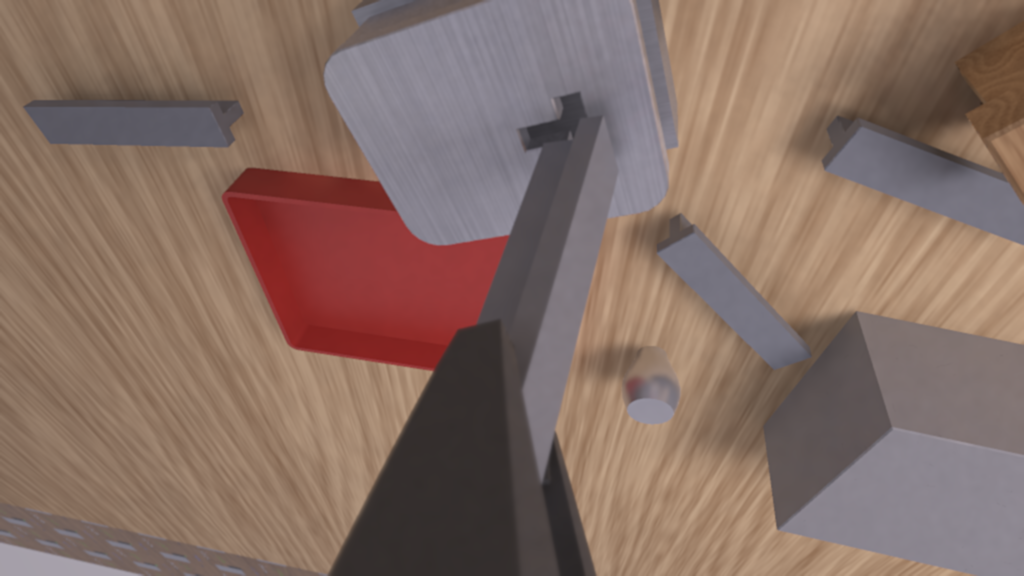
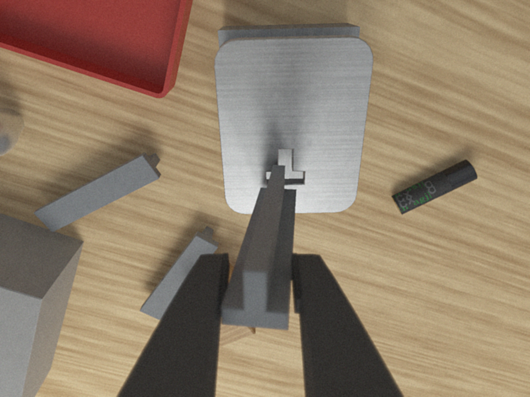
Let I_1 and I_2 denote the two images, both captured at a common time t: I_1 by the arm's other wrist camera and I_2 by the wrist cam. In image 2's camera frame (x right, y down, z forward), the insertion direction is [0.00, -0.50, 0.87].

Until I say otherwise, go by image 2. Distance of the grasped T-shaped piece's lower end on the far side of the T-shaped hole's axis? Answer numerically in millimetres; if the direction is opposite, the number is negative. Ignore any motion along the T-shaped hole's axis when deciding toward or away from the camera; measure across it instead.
6

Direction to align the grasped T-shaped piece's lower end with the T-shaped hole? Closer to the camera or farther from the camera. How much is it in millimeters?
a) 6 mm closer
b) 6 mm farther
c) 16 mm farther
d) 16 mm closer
a

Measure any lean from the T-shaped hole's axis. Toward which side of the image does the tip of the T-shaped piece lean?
Right

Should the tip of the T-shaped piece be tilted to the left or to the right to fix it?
The tip should be tilted to the left.

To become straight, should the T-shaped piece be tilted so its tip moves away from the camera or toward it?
It should be tilted so its tip moves toward the camera.

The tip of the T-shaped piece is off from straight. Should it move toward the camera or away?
toward
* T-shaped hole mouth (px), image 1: [554, 133]
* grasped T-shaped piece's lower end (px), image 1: [578, 147]
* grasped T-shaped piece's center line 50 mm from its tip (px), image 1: [528, 305]
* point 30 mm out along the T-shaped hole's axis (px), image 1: [535, 203]
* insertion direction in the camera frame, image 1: [0.19, -0.70, 0.69]
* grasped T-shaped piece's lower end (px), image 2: [278, 182]
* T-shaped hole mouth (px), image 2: [285, 167]
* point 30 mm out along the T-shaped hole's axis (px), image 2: [289, 199]
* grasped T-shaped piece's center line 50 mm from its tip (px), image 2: [268, 231]
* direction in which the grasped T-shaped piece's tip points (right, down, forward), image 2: [0.11, -0.38, 0.92]
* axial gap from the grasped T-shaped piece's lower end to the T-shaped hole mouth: 4 mm
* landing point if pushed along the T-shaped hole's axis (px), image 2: [278, 179]
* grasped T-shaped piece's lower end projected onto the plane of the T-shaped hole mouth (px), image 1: [580, 139]
